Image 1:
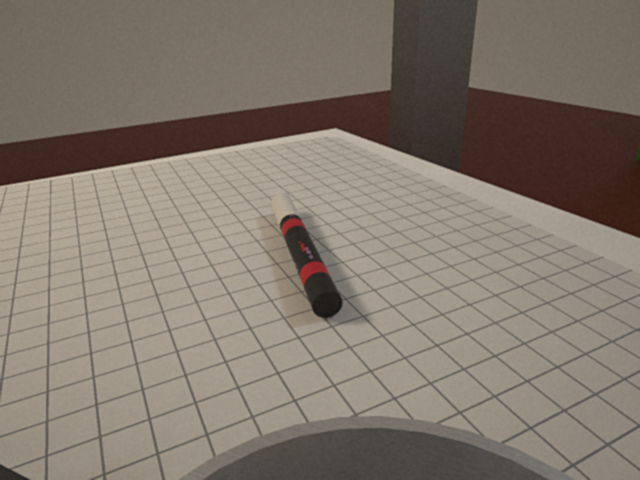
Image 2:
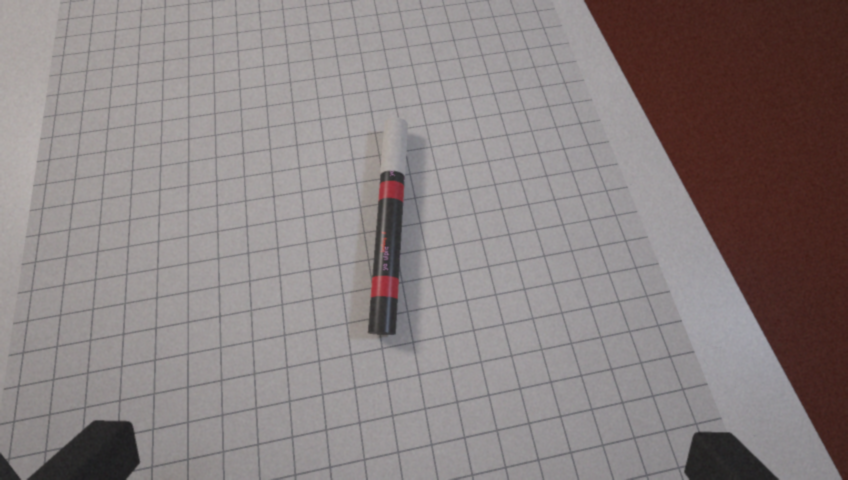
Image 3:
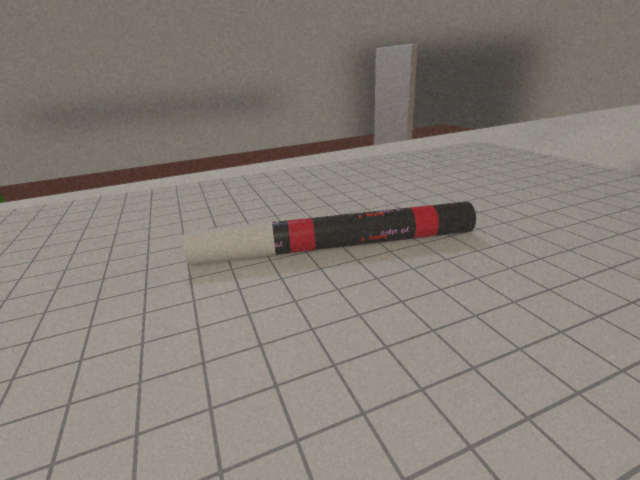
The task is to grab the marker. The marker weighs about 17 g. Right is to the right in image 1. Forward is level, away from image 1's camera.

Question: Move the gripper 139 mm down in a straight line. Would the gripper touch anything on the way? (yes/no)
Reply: no
